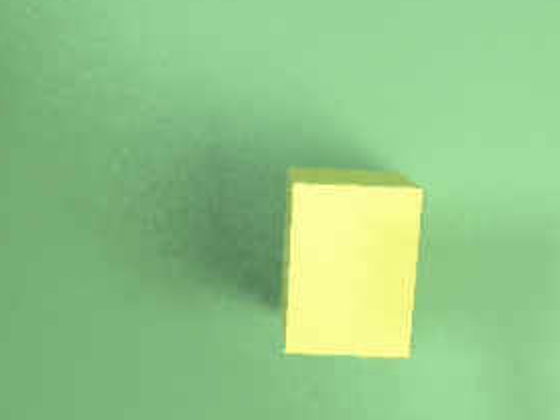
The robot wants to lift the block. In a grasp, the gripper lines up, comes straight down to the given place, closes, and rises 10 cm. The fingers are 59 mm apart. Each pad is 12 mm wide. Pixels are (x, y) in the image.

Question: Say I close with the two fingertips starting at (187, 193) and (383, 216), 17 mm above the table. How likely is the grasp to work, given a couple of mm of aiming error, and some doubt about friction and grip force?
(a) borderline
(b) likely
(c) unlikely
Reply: c
